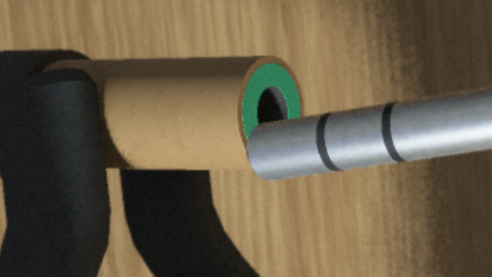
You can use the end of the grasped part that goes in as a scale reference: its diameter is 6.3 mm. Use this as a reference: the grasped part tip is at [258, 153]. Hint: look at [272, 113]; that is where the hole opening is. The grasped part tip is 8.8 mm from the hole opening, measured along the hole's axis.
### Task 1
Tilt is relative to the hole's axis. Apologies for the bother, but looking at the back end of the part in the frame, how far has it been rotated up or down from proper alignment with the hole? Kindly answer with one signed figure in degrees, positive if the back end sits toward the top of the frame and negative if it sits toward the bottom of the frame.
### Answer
+8°

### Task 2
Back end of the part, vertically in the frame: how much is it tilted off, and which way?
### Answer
8°, up

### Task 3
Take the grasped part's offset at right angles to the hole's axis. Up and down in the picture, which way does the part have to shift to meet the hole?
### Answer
Up

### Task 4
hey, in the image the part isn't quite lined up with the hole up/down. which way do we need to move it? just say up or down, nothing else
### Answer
up

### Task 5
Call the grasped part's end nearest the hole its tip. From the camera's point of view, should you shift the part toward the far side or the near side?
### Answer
The far side

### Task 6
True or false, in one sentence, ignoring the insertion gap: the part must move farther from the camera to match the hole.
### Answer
True, it must move farther from the camera.

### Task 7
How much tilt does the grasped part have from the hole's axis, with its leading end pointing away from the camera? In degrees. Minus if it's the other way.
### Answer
0

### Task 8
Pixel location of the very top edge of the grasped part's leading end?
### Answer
[255, 133]

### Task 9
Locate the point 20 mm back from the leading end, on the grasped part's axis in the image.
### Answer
[426, 127]

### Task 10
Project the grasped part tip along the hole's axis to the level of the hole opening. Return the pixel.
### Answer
[188, 152]
